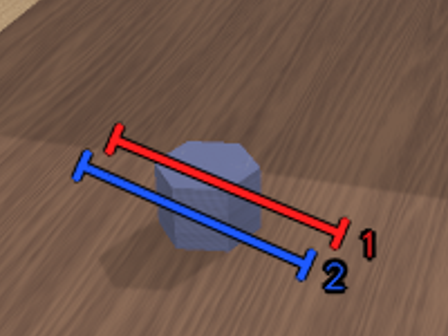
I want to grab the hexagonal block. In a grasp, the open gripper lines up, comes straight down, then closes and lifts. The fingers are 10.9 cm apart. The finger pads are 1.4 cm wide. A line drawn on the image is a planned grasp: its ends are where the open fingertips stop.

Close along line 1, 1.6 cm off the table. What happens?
It's held firmly, and lifts cleanly.
